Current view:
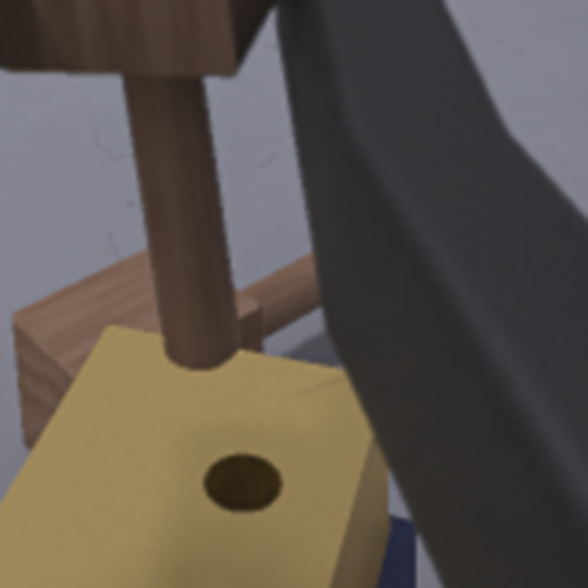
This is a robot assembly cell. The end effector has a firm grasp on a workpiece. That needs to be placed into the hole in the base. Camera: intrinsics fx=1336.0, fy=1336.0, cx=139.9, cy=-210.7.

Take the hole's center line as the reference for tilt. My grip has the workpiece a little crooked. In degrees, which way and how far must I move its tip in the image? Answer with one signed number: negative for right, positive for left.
5°

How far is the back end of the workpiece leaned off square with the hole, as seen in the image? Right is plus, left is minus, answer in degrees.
-5°

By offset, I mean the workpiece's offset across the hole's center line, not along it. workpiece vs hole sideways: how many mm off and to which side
3 mm, left

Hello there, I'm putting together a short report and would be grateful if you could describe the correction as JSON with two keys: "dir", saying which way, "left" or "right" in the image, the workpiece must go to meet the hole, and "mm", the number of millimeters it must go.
{"dir": "right", "mm": 3}
